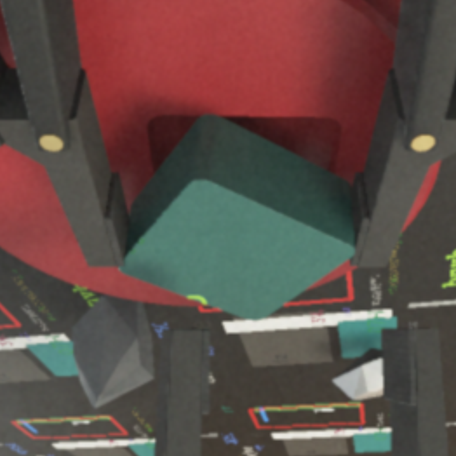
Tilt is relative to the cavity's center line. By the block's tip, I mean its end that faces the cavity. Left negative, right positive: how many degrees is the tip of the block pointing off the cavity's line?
3°
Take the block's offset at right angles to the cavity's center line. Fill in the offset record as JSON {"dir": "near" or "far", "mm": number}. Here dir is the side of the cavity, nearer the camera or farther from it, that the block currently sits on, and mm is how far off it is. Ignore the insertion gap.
{"dir": "far", "mm": 4.2}
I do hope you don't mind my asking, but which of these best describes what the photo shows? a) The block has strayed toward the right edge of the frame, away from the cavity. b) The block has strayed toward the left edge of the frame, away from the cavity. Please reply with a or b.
b
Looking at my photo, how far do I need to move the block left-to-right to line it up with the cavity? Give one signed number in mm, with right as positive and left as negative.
+1.7 mm
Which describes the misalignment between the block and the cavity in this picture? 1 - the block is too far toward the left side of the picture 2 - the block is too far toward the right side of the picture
1
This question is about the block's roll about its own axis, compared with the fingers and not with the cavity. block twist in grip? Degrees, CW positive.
+32°
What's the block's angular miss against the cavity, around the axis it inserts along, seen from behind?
32 degrees clockwise
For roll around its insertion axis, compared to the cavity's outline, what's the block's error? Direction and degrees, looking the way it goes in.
Clockwise 32°
